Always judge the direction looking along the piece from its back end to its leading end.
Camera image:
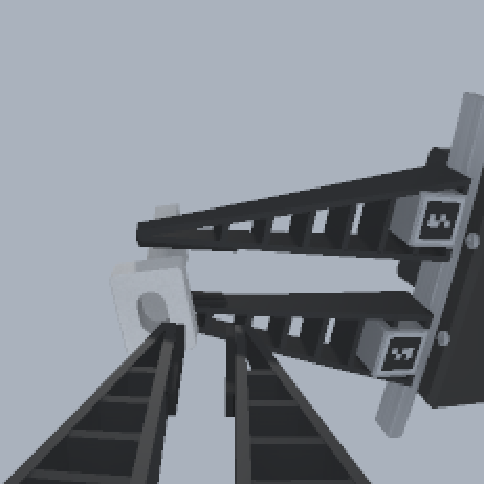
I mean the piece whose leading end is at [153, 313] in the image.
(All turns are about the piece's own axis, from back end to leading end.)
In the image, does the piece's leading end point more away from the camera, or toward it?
toward

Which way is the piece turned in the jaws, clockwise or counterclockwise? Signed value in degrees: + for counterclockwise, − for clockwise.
-19.0

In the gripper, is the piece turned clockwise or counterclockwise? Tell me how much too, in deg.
clockwise, 19.0°
